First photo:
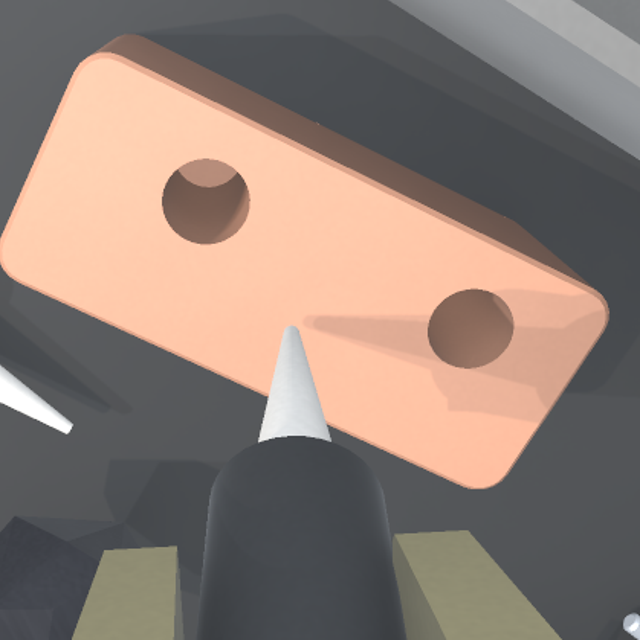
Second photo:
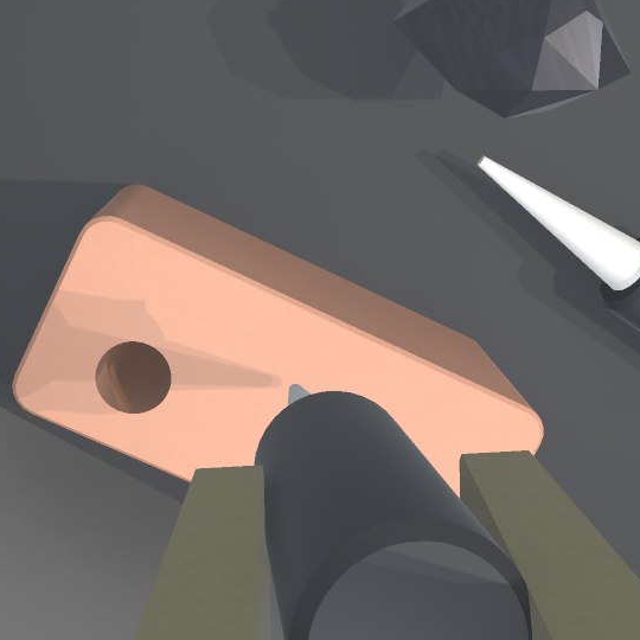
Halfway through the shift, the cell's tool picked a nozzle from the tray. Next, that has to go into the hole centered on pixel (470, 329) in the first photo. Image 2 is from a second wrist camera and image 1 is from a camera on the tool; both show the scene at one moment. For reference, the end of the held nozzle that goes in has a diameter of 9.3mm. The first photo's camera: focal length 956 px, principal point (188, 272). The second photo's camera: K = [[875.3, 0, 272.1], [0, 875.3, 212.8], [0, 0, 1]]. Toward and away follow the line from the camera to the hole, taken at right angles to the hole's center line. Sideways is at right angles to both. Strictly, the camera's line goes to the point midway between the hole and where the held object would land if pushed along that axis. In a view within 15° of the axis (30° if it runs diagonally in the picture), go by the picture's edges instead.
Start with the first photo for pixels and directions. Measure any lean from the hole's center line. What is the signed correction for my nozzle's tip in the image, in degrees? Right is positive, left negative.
-6.0°

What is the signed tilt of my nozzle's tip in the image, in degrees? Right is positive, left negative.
6.0°

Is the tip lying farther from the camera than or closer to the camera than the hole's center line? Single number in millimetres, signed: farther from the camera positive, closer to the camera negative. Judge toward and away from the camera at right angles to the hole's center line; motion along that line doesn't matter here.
-10.5

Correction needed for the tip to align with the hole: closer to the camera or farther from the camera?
Farther

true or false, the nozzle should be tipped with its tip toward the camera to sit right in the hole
false

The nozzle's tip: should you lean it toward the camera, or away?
away

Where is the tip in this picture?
(291, 332)

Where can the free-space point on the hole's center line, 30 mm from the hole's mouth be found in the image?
(550, 442)

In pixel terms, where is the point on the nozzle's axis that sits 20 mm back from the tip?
(294, 425)

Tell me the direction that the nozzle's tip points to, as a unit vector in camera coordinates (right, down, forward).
[0.08, -0.42, 0.90]

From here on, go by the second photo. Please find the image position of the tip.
(295, 390)

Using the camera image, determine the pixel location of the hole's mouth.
(133, 377)

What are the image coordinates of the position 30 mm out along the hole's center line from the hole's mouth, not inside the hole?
(98, 475)

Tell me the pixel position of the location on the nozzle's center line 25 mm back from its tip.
(320, 444)

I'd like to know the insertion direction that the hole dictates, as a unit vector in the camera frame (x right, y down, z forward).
[-0.03, -0.16, 0.99]

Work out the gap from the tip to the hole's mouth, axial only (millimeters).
3.6

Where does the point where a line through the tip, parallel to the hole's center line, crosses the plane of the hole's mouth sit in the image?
(293, 381)

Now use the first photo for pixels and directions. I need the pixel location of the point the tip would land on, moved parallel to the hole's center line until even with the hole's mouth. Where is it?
(289, 321)

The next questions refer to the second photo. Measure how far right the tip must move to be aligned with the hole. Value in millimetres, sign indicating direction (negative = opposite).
-22.6

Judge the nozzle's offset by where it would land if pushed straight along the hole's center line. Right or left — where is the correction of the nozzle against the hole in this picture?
Left
